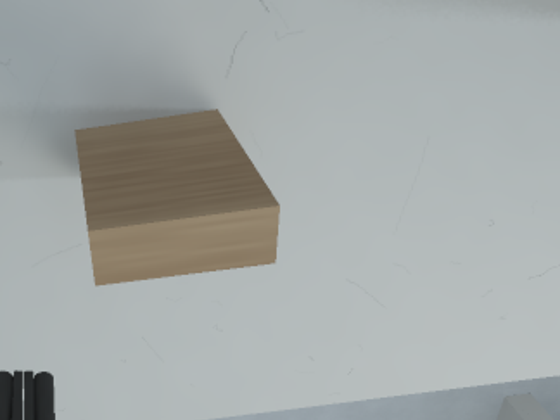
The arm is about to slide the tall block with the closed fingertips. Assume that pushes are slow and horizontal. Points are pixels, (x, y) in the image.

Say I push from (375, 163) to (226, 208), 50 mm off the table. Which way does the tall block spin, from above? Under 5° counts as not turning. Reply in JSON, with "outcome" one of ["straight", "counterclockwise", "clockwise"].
{"outcome": "clockwise"}
